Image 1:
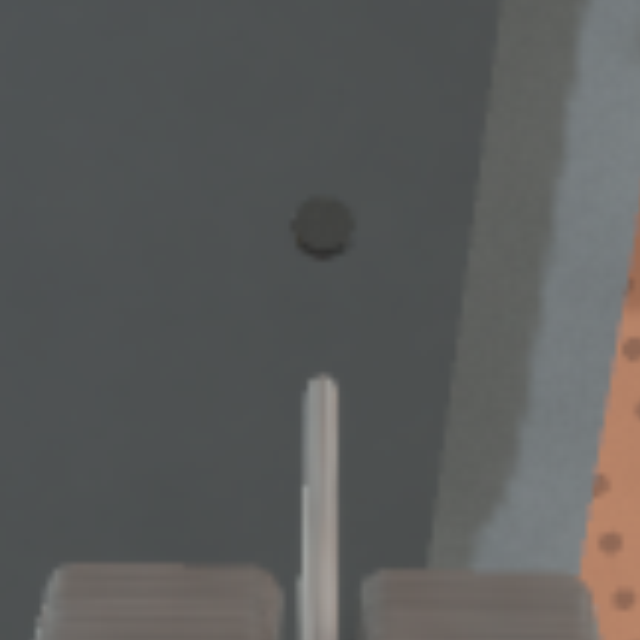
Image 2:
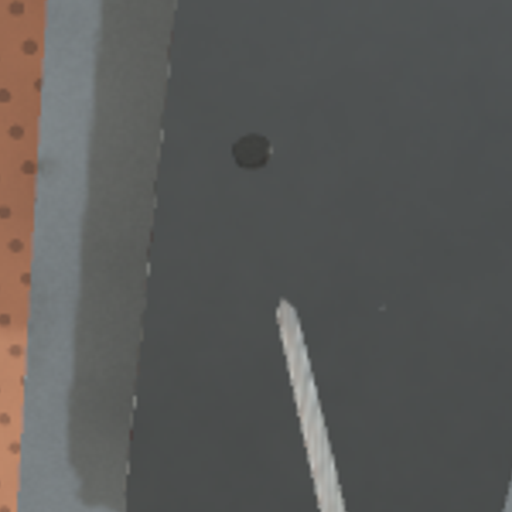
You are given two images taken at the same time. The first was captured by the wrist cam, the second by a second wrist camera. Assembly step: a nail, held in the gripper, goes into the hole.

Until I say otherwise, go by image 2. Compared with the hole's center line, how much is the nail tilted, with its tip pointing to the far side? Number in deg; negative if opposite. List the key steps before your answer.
Tip at (283, 299)
30 mm back along its center line: (323, 470)
If it were straight, that would be at (323, 470)
The difference has a component of 0.1 px to the near side
At about 9.61 px/mm, that's 0.1 / 9.61 = 0.0 mm
Its back end leans asin(0.0 / 30) = 0° that way
So: 0
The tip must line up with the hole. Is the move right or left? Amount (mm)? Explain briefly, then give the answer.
Tip at (283, 299), hole at (252, 152)
Gap along the axis ≈ 36.1 mm
Pushed straight in, it lands at (250, 161)
Its miss has a component of 3.3 px left
Scale that way ≈ 7.99 px/mm
Offset = 3.3 / 7.99 = 0.4 mm
So: Right, 0.4 mm
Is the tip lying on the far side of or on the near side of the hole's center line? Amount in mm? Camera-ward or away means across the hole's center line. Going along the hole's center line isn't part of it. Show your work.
Image 2: tip at (283, 299), hole at (252, 152)
Image 1: tip at (322, 375), hole at (323, 228)
Let g be the gap along the axis, d the offset away from image 2's camera, and s the offset to the right in image 2
s ≈ -0.4 mm
In image 2 it looks 15.5 mm out along the axis: 0.4 g + 0.92 d = 15.5
In image 1 it looks 9.3 mm out along the axis: 0.29 g - 0.92 d + 0.25 s = 9.3
Solving: g = 36.1 mm, d = 1.2 mm
So: Far side, 1.2 mm
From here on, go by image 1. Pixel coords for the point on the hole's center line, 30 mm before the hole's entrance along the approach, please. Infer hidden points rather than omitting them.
(320, 361)
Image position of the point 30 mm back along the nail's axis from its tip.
(318, 569)
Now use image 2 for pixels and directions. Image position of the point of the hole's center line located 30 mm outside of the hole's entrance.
(278, 262)
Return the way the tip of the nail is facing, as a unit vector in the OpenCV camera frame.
[0.00, -0.47, 0.88]
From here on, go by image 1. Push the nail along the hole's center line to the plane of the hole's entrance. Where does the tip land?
(325, 213)
